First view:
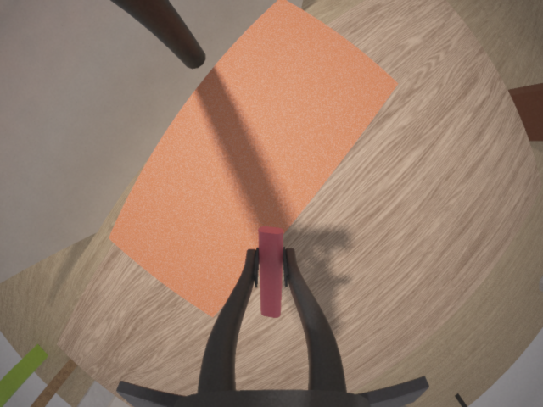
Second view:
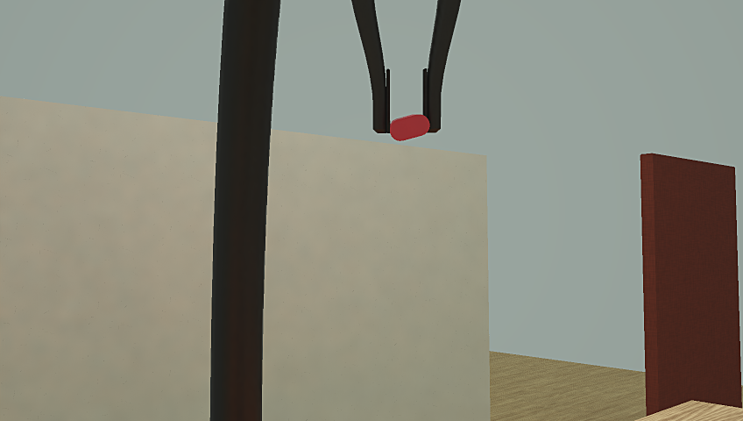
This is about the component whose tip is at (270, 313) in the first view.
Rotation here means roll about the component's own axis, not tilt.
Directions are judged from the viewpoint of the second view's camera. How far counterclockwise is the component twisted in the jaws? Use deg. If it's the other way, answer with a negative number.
14
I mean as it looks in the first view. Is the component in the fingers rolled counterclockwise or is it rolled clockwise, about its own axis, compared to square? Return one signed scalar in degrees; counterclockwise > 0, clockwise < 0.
-14
